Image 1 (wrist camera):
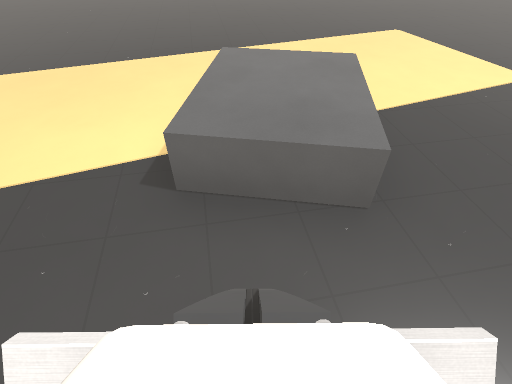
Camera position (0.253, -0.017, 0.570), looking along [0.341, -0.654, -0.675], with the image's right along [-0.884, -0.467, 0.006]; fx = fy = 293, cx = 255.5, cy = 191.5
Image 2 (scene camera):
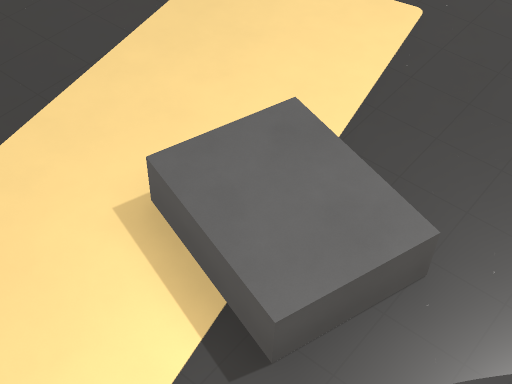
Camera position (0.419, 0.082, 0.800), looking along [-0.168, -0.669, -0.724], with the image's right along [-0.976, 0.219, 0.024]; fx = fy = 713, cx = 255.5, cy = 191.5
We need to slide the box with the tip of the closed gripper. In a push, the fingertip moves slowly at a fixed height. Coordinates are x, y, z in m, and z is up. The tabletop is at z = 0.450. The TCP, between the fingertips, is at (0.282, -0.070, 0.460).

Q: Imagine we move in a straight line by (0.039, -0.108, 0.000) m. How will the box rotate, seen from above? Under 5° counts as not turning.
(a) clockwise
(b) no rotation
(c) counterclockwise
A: b

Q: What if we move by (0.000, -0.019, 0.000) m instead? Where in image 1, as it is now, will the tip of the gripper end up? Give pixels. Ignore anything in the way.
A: (272, 258)
